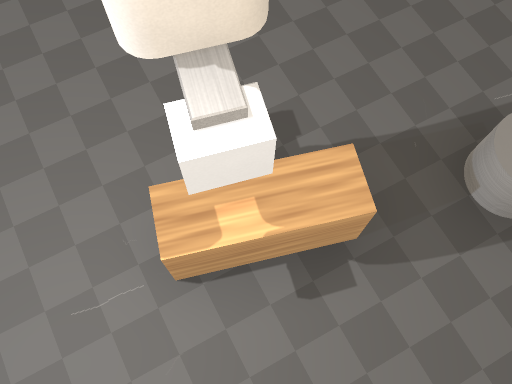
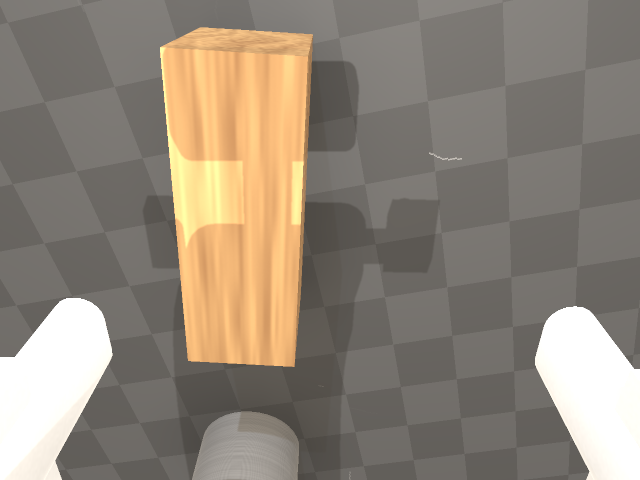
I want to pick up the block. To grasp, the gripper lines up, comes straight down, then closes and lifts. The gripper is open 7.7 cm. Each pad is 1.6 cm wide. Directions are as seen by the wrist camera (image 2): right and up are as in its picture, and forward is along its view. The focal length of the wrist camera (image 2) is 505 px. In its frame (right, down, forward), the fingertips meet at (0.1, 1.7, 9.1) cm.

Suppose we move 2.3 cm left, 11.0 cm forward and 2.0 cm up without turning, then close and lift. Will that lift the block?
Yes.

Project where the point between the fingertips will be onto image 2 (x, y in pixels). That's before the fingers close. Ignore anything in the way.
(263, 232)
